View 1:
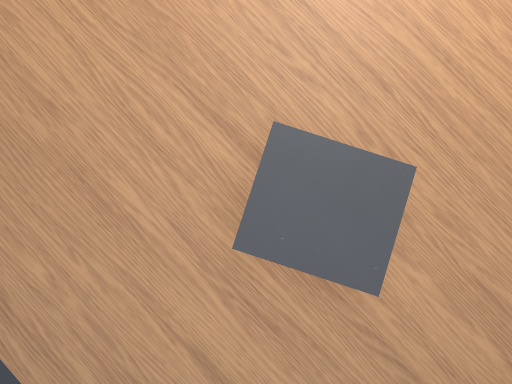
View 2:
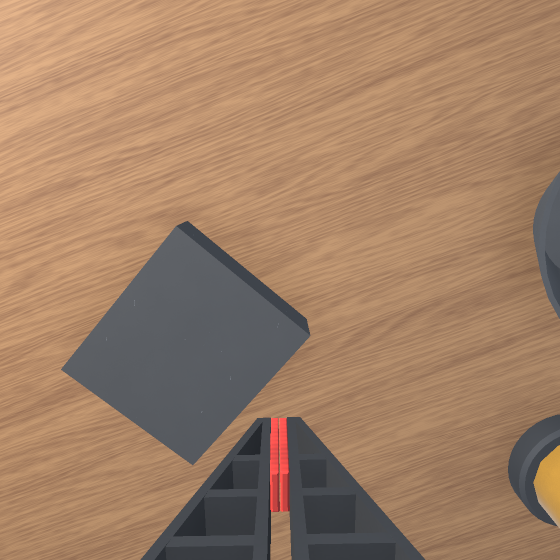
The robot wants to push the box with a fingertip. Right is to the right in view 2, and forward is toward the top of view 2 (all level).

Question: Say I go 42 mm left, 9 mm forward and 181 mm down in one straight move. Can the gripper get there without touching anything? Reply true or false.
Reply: false
